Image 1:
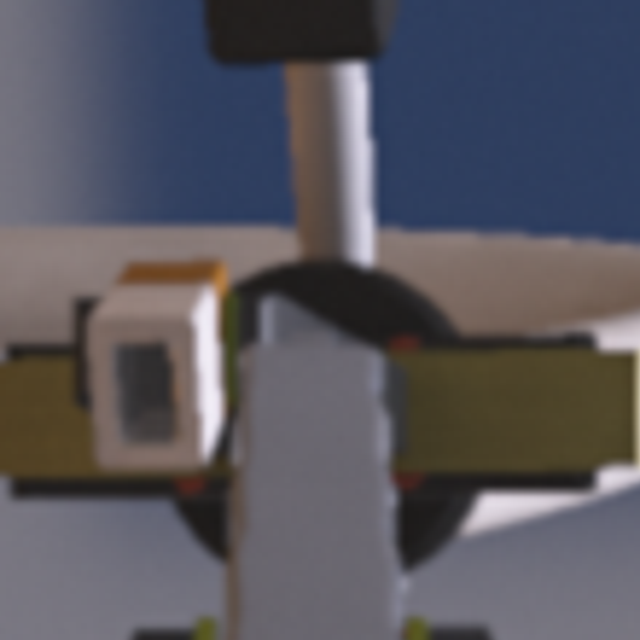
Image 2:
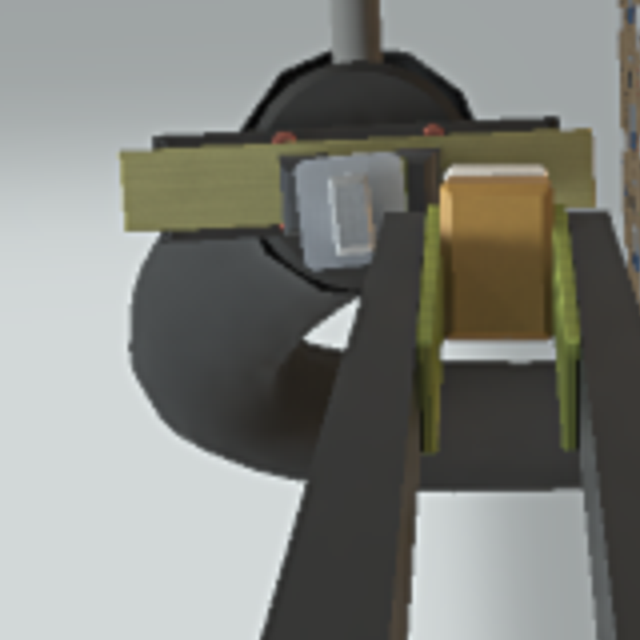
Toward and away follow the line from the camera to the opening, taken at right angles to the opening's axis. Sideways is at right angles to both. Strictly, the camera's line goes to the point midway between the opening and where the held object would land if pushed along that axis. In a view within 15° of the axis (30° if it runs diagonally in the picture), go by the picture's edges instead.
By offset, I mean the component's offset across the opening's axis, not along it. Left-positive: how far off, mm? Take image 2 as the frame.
15.2 mm
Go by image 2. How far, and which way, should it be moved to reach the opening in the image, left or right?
15.2 mm right
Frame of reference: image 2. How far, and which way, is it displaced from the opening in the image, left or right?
15.2 mm left
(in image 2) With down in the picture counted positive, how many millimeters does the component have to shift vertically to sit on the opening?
1.9 mm
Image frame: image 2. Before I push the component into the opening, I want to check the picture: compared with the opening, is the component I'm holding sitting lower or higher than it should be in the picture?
higher
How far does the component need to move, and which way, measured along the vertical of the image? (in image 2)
1.9 mm toward the bottom
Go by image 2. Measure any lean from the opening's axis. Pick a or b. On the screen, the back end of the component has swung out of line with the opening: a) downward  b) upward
a
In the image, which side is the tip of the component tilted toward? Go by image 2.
Right
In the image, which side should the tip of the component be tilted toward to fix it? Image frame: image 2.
Left
